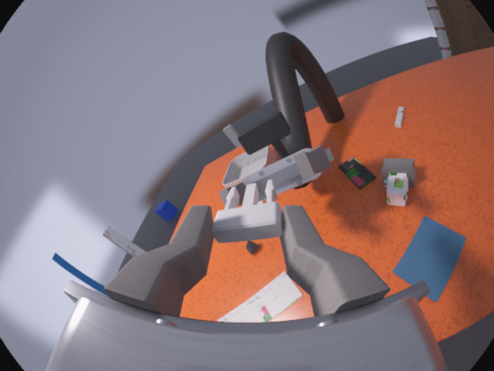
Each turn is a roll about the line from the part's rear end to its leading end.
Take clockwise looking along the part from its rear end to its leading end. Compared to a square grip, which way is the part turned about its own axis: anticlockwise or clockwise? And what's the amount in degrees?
Anticlockwise, 17°

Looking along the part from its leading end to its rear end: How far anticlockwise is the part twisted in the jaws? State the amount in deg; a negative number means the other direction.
-17

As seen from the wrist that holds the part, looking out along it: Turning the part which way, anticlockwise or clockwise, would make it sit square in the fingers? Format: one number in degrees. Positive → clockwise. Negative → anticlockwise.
17
